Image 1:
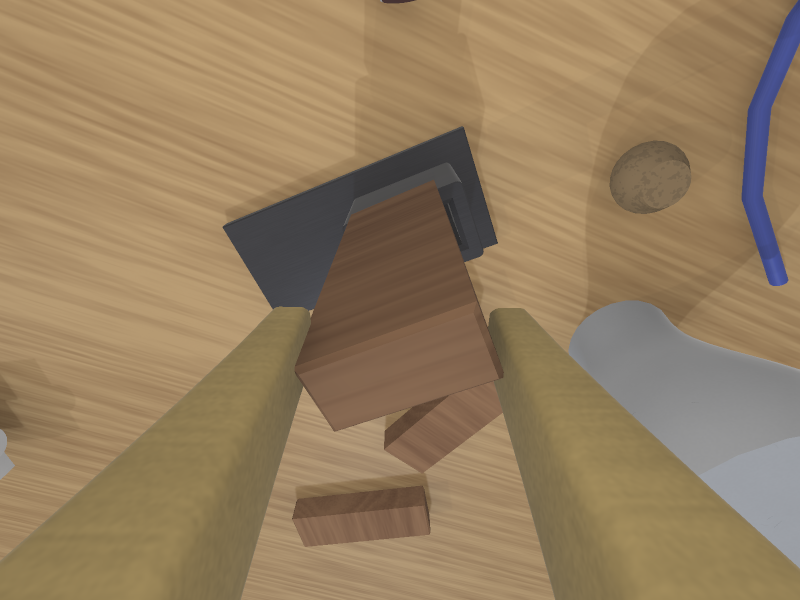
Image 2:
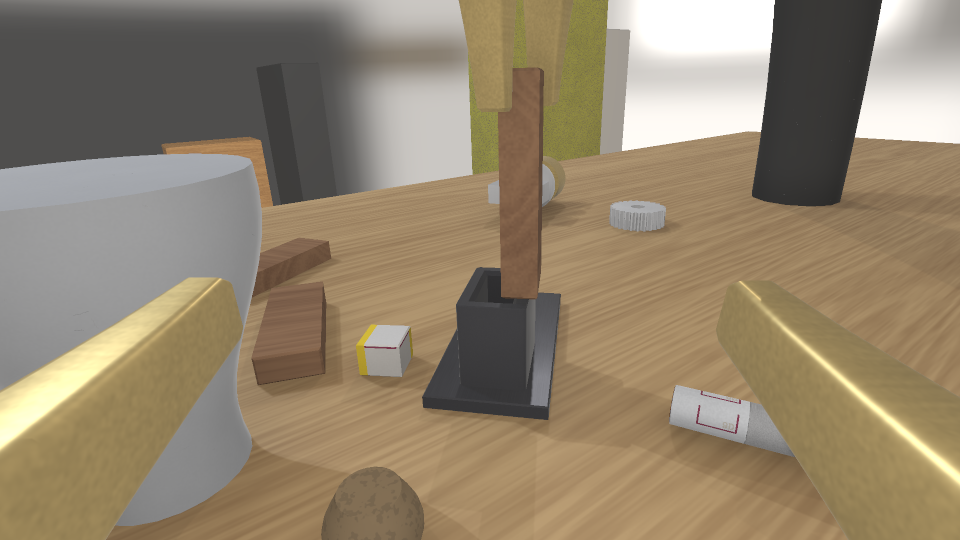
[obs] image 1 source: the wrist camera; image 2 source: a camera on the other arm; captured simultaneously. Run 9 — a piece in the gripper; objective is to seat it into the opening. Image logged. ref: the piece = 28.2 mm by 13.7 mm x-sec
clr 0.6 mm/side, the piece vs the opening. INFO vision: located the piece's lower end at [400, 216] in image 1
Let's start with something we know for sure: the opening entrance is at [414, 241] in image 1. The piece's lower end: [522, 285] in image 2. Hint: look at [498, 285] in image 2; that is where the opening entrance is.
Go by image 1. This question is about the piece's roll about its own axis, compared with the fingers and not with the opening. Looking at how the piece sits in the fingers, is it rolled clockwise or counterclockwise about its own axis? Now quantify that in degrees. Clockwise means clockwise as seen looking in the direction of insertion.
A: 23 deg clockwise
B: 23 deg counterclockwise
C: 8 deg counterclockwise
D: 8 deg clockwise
B

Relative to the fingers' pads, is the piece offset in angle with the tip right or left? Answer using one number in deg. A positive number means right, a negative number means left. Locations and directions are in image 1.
0

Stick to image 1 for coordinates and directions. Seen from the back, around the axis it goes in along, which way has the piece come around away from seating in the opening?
Counterclockwise

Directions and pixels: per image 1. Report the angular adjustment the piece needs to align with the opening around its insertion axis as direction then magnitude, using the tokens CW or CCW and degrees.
CW 2

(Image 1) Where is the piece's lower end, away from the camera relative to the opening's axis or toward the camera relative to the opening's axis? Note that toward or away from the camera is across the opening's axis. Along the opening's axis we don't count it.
Toward

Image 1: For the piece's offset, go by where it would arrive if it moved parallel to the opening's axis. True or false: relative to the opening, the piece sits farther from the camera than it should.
False
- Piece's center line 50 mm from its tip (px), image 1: [399, 282]
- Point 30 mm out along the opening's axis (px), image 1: [417, 279]
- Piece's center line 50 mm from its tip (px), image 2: [522, 160]
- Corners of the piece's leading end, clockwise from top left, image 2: [511, 273], [538, 274], [534, 299], [503, 298]
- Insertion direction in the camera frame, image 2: [0.03, 0.93, 0.36]
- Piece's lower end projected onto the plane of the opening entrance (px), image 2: [522, 285]
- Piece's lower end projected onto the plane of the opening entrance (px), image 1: [400, 216]
